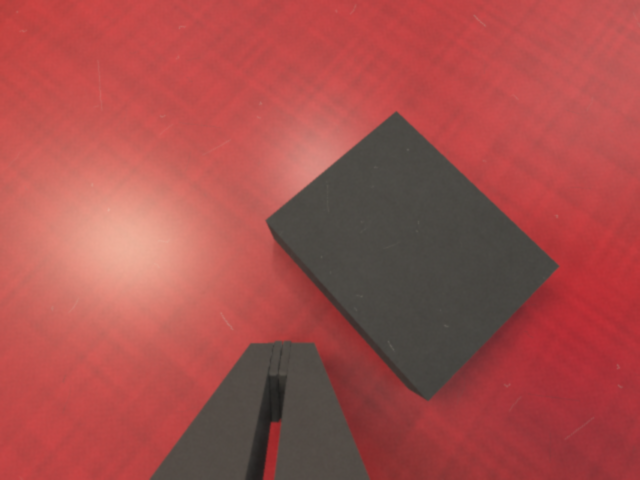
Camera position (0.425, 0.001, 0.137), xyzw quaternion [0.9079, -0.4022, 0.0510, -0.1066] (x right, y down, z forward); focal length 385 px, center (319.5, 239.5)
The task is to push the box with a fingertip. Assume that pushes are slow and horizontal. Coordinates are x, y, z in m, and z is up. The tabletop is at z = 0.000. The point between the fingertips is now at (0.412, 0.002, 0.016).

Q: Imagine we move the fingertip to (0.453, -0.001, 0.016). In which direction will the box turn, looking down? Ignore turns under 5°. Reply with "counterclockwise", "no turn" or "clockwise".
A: no turn

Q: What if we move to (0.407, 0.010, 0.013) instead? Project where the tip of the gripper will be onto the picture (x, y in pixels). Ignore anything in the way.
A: (255, 356)

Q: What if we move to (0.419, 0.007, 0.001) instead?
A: (290, 333)

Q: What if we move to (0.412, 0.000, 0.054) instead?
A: (276, 385)

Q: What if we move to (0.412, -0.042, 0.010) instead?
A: (394, 466)

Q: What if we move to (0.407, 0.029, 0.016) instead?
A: (210, 315)
